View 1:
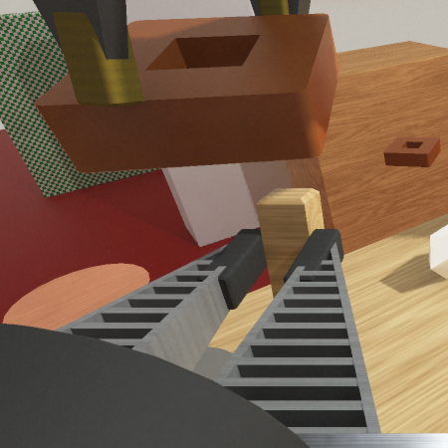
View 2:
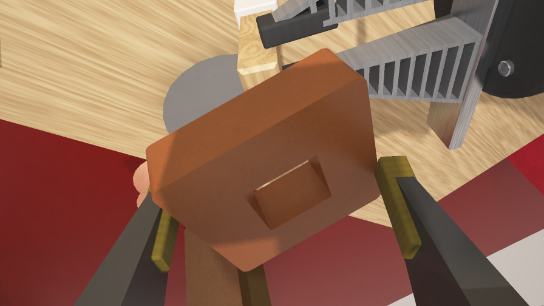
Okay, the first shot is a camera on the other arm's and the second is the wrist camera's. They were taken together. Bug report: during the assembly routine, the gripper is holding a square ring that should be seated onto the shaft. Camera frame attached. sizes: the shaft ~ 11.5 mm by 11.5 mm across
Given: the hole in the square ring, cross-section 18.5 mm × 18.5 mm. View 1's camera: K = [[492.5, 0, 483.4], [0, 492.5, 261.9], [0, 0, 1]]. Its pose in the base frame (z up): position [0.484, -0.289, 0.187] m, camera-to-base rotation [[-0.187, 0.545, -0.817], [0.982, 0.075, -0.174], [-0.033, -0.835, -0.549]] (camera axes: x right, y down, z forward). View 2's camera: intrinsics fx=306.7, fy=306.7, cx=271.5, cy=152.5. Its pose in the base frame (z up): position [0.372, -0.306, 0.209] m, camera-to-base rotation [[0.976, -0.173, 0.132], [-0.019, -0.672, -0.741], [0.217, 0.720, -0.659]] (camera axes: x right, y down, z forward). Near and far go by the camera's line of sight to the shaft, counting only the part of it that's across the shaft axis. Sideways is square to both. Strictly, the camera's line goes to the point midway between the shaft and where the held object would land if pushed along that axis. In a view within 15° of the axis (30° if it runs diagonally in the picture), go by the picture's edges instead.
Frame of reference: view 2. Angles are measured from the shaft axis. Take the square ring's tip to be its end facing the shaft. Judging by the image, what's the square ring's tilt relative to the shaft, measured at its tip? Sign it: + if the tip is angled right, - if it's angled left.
-19°
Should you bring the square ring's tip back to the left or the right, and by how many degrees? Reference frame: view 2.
The right, 19°
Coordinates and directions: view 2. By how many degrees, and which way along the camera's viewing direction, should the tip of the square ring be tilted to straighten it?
4° toward the camera
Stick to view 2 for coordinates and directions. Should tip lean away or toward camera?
toward
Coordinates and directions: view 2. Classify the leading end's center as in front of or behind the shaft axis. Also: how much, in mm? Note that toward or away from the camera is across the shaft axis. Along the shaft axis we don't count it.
behind, 10.6 mm
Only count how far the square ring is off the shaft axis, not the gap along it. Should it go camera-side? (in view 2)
Yes.
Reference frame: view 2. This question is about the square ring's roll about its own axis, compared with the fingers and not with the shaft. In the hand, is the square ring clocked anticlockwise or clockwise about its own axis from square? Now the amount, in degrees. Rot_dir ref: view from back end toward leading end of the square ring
anticlockwise, 18°
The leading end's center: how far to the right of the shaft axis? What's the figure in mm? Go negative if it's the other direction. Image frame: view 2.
1.5
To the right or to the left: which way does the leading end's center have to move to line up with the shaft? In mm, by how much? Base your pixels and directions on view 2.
left, 1.5 mm
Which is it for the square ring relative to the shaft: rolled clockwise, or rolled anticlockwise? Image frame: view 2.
anticlockwise
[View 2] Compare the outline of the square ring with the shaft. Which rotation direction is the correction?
Clockwise
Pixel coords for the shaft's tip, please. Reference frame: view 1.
[288, 193]
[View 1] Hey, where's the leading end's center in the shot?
[229, 112]
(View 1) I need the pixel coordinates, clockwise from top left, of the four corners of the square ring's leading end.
[158, 77], [340, 68], [322, 158], [73, 174]
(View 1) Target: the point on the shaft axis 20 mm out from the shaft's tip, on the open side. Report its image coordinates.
[274, 108]
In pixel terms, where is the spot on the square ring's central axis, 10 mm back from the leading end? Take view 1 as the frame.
[213, 69]
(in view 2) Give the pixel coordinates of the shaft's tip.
[262, 85]
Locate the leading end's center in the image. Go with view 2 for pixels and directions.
[270, 158]
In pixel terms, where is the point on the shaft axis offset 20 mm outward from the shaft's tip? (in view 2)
[263, 133]
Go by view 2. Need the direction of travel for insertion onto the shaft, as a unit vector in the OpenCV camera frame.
[-0.04, -0.74, 0.67]
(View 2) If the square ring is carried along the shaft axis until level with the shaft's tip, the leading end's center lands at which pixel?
[268, 113]
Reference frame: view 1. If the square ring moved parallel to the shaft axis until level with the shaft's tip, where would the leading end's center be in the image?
[245, 192]
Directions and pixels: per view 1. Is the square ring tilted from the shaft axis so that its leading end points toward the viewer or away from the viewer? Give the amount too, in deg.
away, 18°
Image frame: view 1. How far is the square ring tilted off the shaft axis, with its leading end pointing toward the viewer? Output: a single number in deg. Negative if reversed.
-18
